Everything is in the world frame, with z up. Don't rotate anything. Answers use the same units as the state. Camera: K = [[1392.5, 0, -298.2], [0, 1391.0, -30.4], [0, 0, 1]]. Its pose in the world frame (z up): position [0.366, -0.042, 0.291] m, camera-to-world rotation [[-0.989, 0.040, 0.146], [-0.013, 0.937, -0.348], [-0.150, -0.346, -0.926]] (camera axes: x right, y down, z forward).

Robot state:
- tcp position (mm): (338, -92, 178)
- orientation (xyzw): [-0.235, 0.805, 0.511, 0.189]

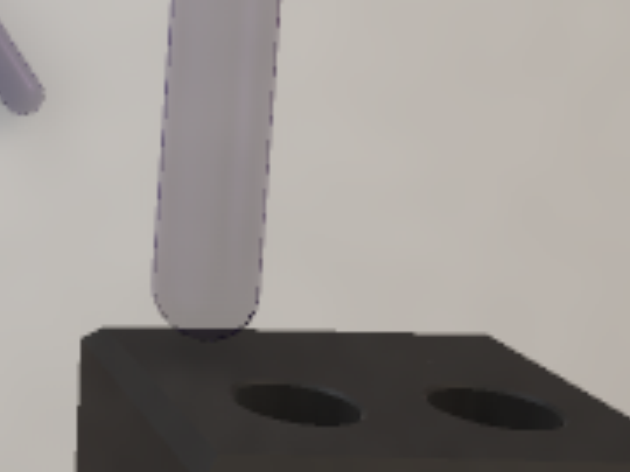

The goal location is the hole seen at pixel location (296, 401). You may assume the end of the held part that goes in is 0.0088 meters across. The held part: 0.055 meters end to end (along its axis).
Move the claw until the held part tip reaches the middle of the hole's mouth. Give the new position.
(333, -86, 185)
